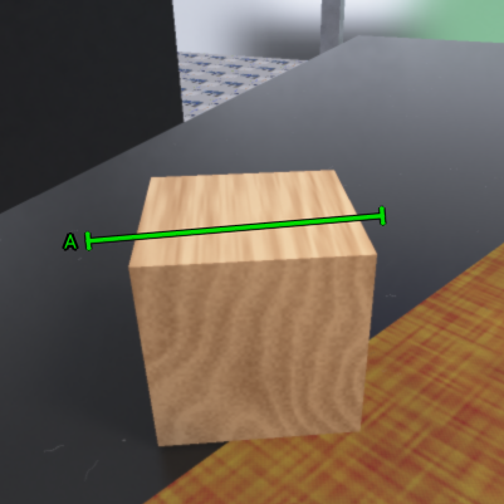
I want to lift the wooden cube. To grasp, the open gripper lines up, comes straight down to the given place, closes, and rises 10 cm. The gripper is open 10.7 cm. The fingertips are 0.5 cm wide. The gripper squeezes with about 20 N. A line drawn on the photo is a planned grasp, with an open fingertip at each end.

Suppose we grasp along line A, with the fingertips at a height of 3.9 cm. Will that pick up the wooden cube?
No
